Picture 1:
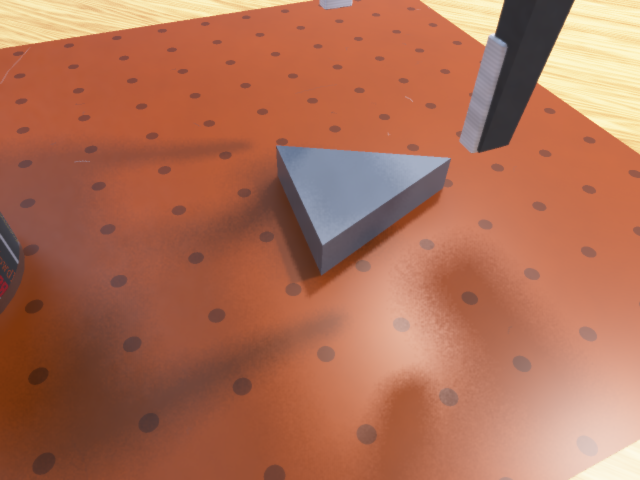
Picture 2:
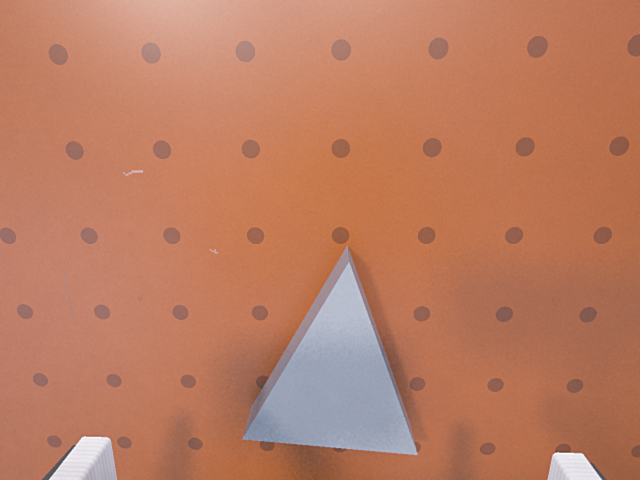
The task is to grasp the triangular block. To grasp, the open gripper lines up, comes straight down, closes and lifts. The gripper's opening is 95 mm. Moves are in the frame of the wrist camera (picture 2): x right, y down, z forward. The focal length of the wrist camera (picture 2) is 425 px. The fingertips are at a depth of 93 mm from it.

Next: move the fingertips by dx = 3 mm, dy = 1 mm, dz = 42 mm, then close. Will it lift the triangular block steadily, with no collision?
No

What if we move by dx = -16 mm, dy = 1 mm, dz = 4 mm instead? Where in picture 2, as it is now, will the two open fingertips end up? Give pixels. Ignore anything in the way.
(56, 455) and (468, 470)

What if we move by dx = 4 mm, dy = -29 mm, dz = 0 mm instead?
(131, 329) and (563, 340)

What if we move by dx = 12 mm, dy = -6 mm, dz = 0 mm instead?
(170, 431) and (604, 446)

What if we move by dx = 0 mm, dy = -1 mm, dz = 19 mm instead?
(148, 418) and (509, 430)

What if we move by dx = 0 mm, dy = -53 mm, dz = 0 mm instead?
(115, 223) and (547, 231)

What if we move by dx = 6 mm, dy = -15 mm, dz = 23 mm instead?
(176, 362) and (523, 372)
